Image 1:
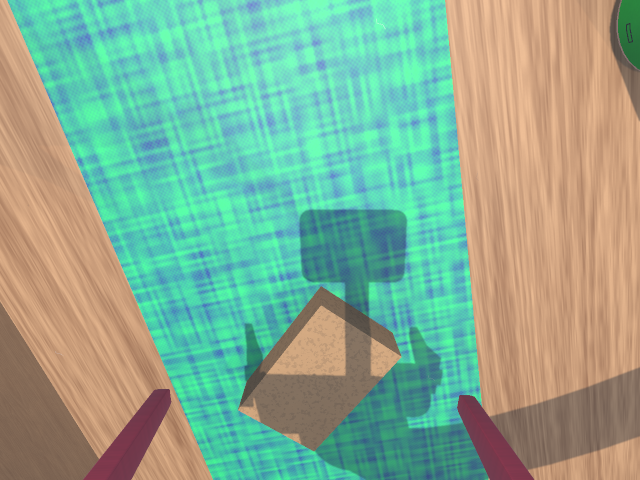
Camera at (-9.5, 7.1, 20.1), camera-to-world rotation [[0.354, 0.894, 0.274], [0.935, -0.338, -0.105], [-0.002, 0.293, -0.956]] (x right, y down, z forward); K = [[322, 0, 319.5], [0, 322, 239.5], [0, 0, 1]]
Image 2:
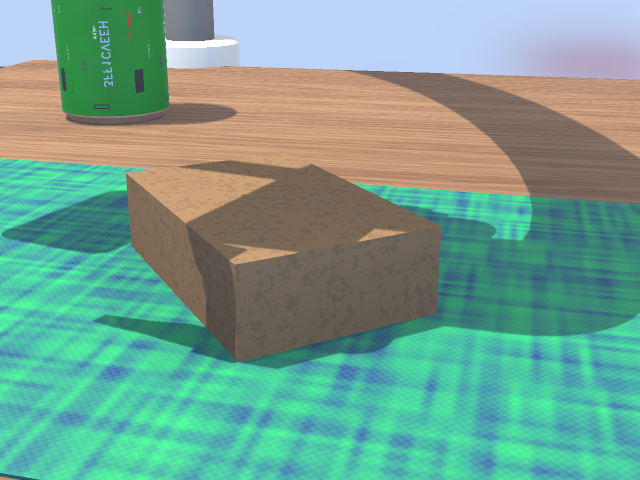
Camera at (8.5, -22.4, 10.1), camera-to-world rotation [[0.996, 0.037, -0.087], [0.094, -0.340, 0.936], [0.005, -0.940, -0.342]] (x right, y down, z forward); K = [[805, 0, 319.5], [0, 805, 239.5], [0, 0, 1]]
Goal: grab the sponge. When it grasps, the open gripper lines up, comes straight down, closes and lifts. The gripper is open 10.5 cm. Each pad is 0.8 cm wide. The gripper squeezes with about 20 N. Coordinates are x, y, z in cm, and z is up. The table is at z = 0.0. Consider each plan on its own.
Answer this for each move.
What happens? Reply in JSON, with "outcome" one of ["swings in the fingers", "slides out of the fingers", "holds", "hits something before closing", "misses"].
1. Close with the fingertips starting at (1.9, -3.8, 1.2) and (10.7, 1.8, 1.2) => {"outcome": "holds"}
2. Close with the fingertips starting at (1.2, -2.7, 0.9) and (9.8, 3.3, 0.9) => {"outcome": "holds"}
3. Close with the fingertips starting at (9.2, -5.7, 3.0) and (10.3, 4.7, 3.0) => {"outcome": "misses"}
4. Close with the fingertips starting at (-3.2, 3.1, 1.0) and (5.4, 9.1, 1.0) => {"outcome": "misses"}
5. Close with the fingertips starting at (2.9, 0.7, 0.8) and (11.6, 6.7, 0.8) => {"outcome": "hits something before closing"}
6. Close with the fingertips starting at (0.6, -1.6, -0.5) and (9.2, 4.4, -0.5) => {"outcome": "hits something before closing"}
